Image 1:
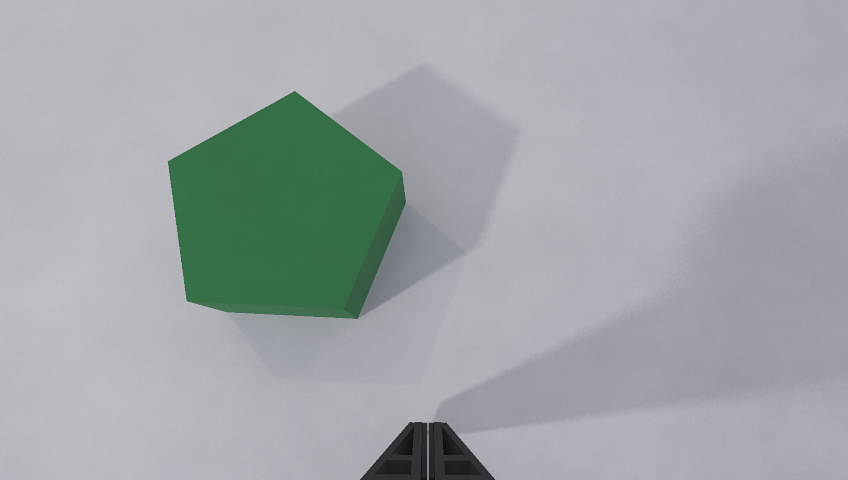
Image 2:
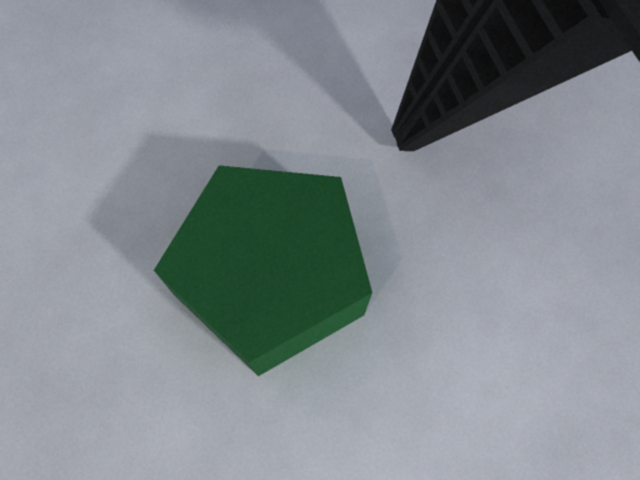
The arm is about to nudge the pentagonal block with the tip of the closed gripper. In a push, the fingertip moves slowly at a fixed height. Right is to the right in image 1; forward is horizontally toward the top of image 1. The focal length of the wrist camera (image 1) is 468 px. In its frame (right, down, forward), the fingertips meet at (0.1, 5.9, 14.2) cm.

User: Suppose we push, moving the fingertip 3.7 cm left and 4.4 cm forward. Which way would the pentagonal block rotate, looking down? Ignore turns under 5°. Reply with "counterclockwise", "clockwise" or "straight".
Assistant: straight

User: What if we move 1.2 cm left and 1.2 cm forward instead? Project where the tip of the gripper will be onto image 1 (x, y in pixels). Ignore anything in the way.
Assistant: (389, 393)

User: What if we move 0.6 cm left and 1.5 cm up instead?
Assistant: (407, 441)
